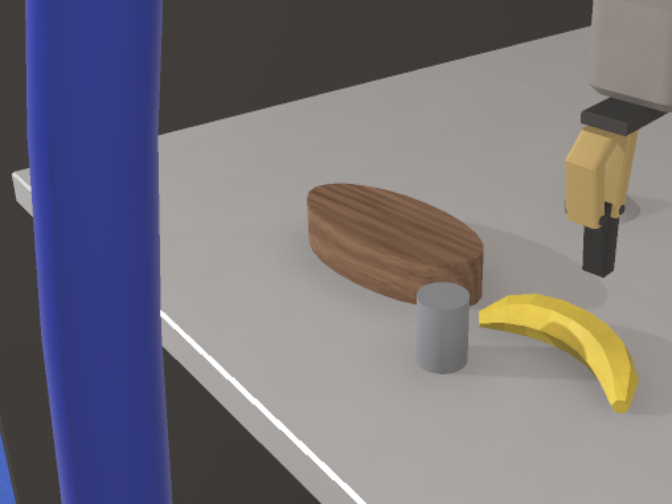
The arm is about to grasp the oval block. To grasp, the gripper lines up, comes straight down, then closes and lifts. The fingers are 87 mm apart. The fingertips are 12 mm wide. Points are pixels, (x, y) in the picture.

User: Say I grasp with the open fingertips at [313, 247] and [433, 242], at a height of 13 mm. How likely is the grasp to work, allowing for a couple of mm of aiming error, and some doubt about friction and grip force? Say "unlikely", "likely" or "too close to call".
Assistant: unlikely
